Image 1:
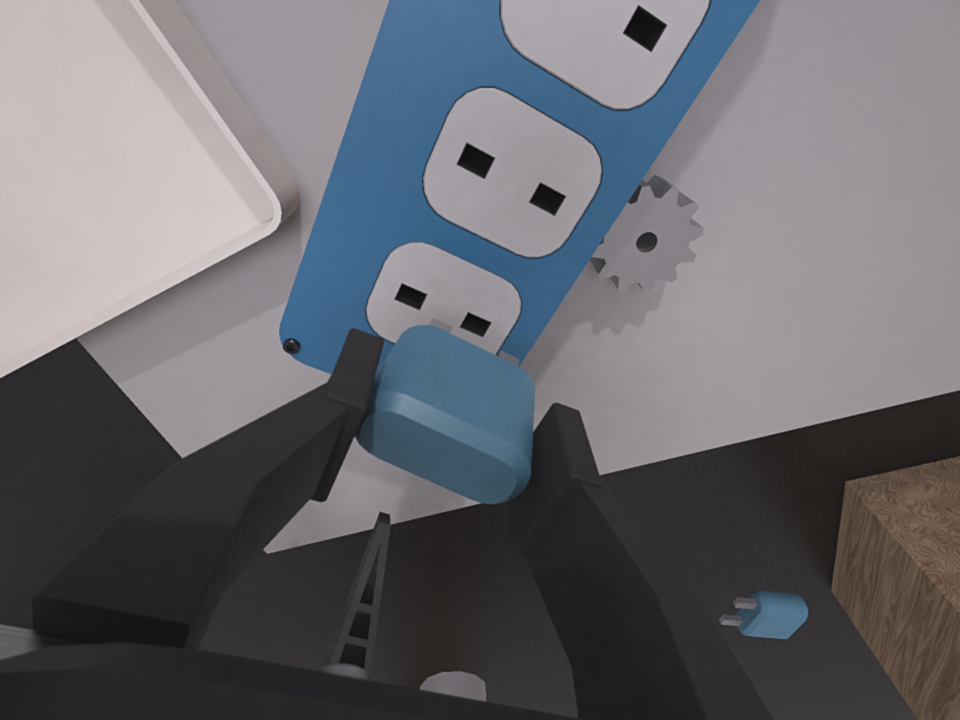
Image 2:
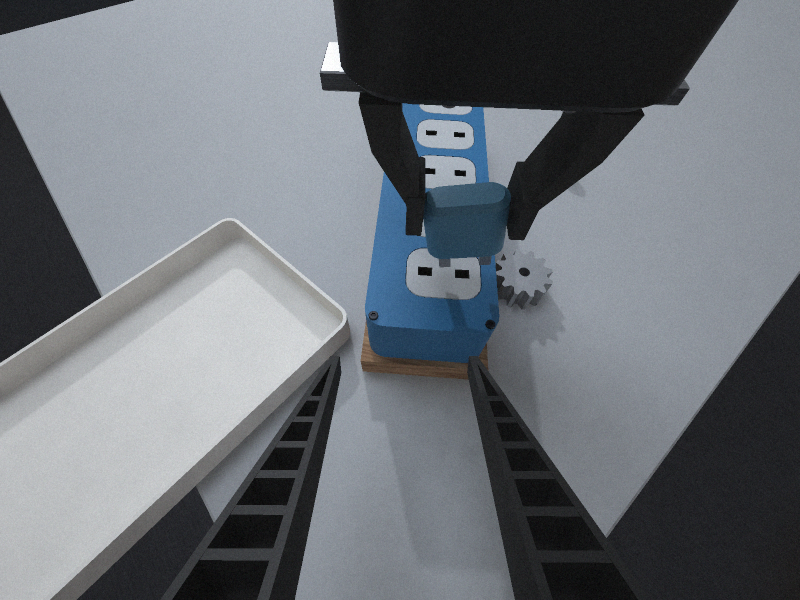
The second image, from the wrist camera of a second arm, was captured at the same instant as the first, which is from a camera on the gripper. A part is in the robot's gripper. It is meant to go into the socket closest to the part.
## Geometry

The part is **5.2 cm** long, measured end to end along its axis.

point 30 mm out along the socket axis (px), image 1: (439, 365)
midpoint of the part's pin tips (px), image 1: (474, 343)
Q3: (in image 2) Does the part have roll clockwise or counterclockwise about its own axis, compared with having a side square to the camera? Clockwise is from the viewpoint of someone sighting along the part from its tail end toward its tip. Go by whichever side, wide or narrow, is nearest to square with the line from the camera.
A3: counterclockwise
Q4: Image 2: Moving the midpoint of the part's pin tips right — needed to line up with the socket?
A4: no
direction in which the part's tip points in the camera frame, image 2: [0.15, 0.50, 0.85]
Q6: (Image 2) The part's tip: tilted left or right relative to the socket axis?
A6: right
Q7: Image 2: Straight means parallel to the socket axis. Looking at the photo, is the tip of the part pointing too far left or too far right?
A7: It's pointing too far right.
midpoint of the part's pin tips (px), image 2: (464, 263)
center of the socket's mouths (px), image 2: (443, 272)
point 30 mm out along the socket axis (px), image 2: (450, 239)
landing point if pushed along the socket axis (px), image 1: (473, 325)
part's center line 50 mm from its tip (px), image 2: (465, 197)
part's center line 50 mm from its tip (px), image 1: (440, 453)
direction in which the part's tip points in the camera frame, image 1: [0.12, -0.47, 0.87]
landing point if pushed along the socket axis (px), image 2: (461, 274)
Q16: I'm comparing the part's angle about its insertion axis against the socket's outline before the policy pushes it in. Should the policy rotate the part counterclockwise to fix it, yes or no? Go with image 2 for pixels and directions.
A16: No.
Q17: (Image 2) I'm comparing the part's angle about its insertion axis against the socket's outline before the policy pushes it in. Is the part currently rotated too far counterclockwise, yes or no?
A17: Yes.
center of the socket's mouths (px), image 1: (443, 311)
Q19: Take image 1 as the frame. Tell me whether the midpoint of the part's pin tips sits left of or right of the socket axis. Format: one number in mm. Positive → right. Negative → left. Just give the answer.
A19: 9
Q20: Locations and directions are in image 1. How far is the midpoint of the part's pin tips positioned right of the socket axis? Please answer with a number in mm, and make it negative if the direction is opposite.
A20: 9
